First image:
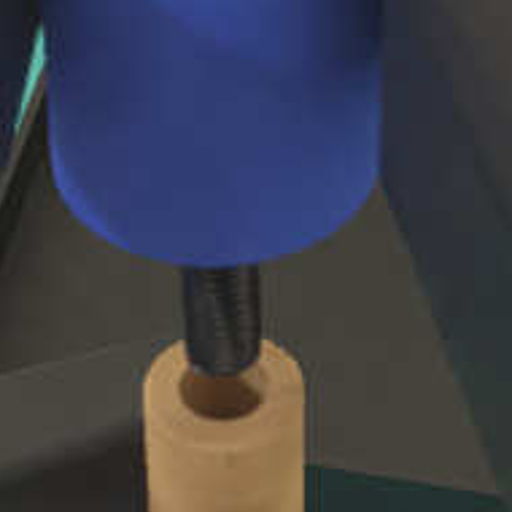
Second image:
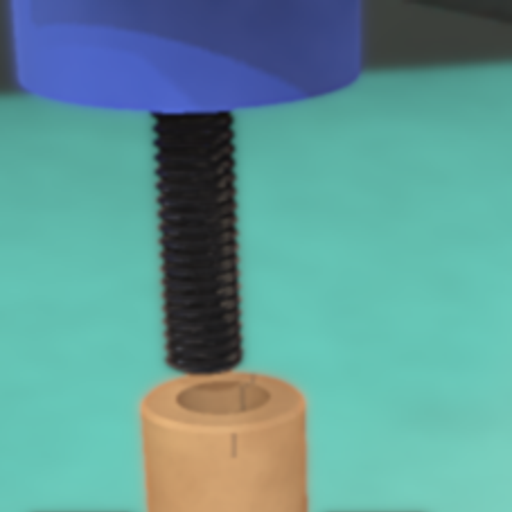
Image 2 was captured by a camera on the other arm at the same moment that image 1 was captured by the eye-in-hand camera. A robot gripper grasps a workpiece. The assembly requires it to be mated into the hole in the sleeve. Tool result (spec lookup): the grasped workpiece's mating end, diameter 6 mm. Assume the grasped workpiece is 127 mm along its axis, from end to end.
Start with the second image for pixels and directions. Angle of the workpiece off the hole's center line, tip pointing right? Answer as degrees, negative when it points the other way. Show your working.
Tip at [204, 362]
20 mm back along its center line: [190, 75]
If it were straight, that would be at [190, 75]
The difference has a component of 0.0 px left
At about 15.13 px/mm, that's 0.0 / 15.13 = 0.0 mm
Its tail end leans asin(0.0 / 20) = 0° that way
Answer: 0

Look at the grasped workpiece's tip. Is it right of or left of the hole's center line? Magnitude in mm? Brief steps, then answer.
Tip at [204, 362], hole at [223, 397]
Gap along the axis ≈ 2.5 mm
Pushed straight in, it lands at [206, 396]
Its miss has a component of 16.9 px left
Scale that way ≈ 13.95 px/mm
Offset = 16.9 / 13.95 = 1.2 mm
Answer: left, 1.2 mm

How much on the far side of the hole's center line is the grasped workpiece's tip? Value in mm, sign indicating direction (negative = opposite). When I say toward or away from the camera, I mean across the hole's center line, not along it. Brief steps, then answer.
The second image: tip at [204, 362], hole at [223, 397]
The first image: tip at [222, 350], hole at [223, 386]
Let g be the gap along the axis, d the offset away from the second image's camera, and s the offset to the right in the second image
s ≈ -1.2 mm
In the second image it looks 2.5 mm out along the axis: 0.94 g + 0.35 d = 2.5
In the first image it looks 0.0 mm across the axis (right is positive): 0.94 d + 0.33 s = 0.0
Solving: g = 2.5 mm, d = 0.4 mm
Answer: 0.4
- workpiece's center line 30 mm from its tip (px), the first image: [214, 38]
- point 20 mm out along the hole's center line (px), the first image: [218, 190]
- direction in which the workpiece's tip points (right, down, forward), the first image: [-0.03, 0.79, 0.62]
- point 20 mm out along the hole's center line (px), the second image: [210, 115]
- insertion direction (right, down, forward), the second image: [0.00, 0.88, 0.47]
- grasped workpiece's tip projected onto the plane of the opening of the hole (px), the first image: [223, 373]
